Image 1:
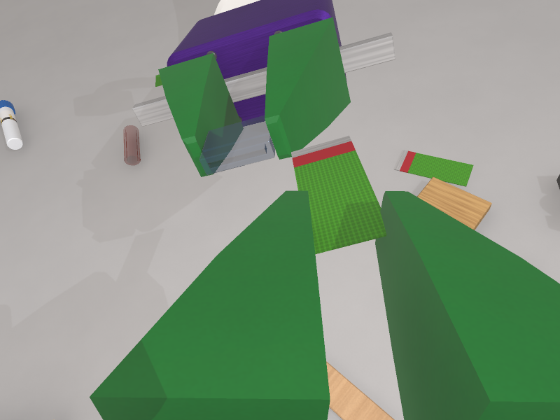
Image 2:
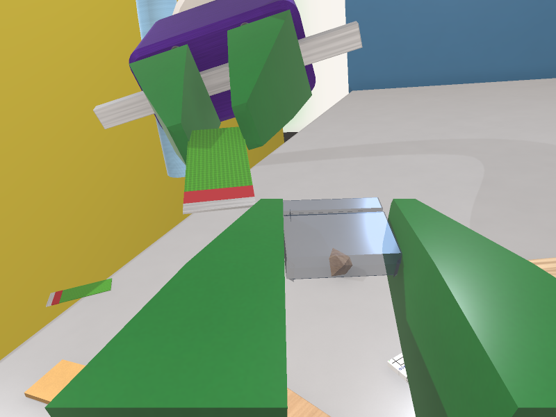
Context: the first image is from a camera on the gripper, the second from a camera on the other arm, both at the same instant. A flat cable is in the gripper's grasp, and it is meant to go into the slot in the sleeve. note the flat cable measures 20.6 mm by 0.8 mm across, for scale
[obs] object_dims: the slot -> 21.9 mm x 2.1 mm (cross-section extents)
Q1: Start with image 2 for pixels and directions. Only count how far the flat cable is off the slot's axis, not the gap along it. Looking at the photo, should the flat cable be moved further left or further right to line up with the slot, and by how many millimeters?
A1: Further right, 30.5 mm
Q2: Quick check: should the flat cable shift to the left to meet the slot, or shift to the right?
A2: It should shift to the right.
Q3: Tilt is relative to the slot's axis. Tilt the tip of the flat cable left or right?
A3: Left
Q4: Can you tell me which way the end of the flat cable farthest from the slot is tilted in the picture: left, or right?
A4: Left
